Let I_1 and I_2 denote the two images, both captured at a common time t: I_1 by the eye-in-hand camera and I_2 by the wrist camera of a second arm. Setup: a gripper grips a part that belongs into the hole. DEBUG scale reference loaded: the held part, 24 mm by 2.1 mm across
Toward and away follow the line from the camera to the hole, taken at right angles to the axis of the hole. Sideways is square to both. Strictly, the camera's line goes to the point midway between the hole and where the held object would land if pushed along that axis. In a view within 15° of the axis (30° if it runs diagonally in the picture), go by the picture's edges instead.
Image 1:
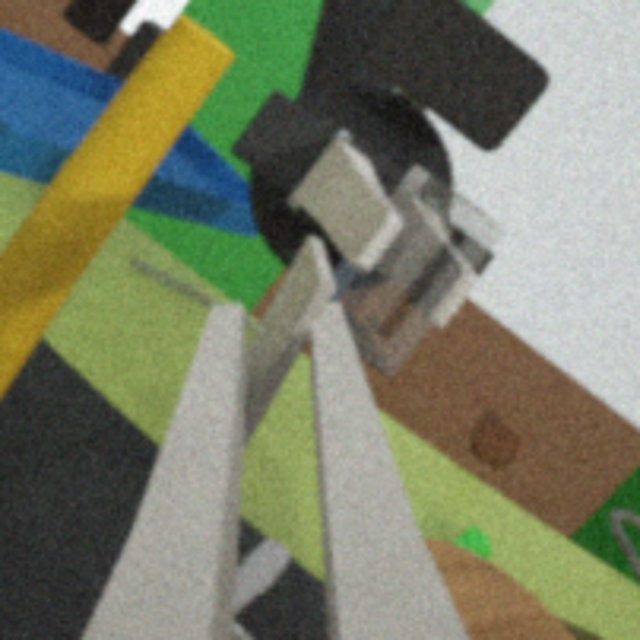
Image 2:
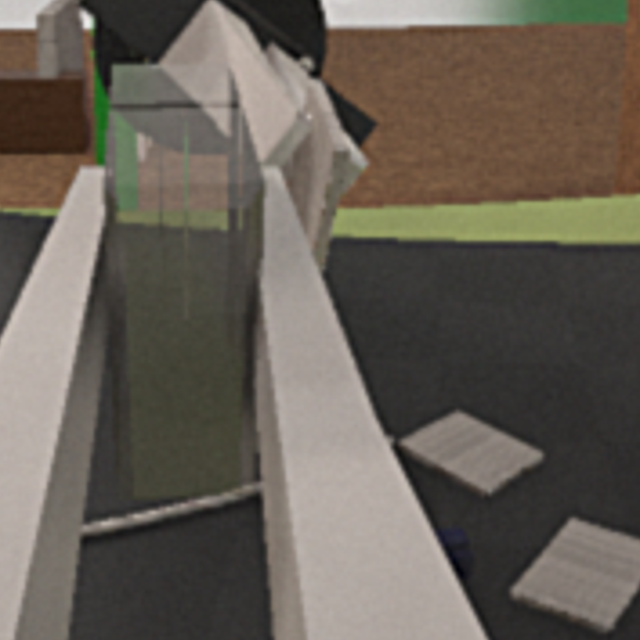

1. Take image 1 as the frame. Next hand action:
Swing the part's tail end 2° away from the viewer, pivoting on its leading end. Roll it 9° clockwise, as seen from its tail end. Shift the part 23 mm to the right and 15 mm away from the viewer. Then slide it straight in.
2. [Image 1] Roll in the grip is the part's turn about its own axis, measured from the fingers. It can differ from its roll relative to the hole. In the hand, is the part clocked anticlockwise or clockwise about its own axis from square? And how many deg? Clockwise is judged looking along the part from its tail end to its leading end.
30° clockwise
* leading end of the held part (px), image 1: (278, 304)
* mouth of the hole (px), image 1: (421, 285)
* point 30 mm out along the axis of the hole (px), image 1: (462, 335)
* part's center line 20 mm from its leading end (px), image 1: (280, 340)
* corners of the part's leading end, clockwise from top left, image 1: (309, 234), (321, 240), (249, 370), (237, 365)
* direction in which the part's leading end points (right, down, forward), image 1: [-0.04, -0.06, 1.00]
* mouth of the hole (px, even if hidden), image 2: (172, 200)
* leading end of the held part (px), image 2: (327, 222)
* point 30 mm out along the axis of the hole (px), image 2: (165, 115)
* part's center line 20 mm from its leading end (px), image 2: (310, 169)
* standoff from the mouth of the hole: 20 mm
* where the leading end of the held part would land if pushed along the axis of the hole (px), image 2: (354, 290)
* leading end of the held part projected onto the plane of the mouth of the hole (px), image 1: (273, 273)
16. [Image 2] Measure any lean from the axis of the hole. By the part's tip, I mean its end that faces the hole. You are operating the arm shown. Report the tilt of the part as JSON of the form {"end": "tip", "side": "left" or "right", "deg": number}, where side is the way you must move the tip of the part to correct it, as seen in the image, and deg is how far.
{"end": "tip", "side": "right", "deg": 3}
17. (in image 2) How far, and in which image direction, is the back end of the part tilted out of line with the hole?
3° to the right
